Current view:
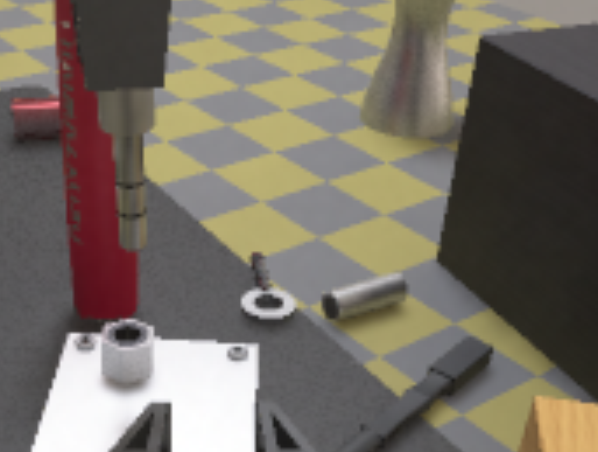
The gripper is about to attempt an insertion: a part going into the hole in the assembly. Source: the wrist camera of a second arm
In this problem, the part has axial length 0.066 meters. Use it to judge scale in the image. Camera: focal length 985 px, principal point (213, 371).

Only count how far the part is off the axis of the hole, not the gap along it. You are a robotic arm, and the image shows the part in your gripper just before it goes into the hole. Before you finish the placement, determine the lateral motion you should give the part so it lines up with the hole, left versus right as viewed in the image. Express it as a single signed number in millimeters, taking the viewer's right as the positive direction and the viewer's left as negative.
-1.8 mm
